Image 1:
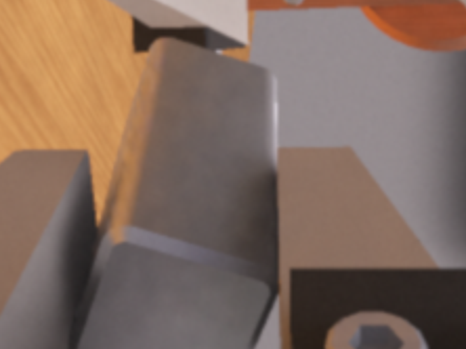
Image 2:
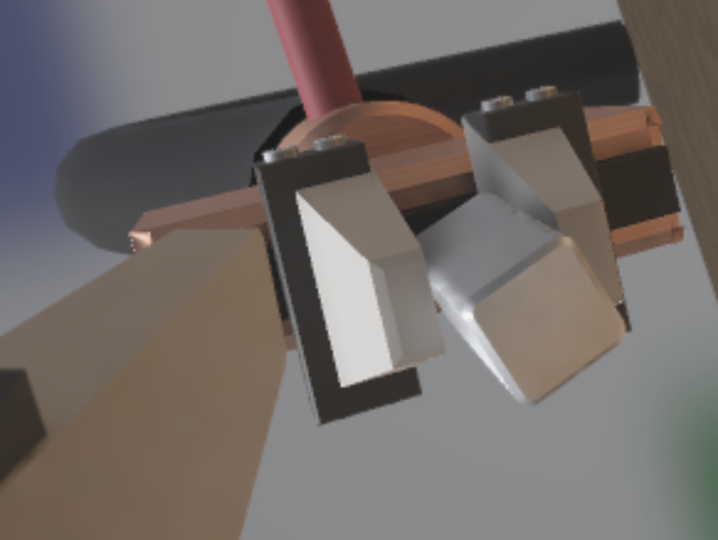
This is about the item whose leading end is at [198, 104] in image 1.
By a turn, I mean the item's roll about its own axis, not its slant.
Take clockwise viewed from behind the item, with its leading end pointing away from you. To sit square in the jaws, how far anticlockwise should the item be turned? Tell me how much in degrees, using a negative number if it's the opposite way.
20

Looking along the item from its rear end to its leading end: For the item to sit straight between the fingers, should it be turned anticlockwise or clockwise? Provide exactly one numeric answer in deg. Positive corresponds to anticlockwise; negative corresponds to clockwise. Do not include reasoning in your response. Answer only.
20

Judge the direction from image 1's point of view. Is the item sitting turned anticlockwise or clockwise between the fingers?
Clockwise

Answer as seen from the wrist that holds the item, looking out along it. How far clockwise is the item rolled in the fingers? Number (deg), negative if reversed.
20
